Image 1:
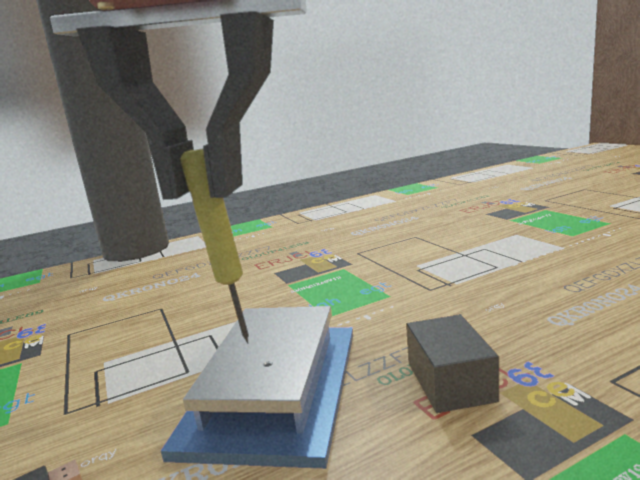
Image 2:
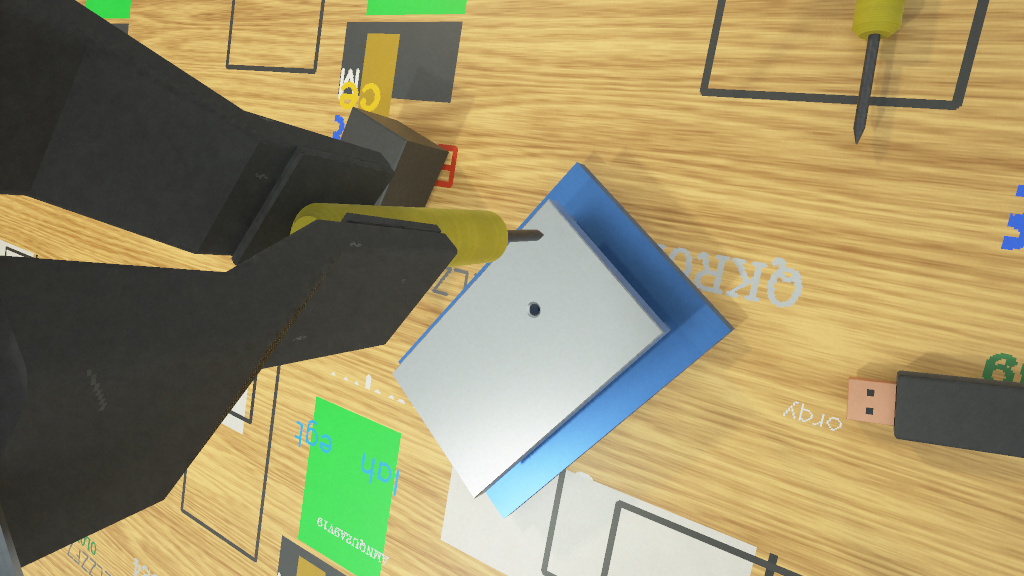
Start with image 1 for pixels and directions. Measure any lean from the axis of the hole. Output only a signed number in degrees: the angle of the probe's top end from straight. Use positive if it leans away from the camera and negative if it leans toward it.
2

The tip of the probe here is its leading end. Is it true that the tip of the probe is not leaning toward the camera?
No

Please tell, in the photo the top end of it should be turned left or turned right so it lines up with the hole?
right

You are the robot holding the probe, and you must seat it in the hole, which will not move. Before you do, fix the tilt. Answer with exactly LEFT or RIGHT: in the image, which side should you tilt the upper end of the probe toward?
RIGHT

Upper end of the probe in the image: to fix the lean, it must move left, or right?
right

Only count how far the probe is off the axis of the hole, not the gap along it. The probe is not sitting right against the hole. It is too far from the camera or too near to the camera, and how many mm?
Too near to the camera, by 29.4 mm.

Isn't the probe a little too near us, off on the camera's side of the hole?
Yes

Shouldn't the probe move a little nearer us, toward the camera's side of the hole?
No

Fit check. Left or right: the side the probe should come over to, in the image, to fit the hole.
Right

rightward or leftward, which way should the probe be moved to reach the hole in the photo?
rightward
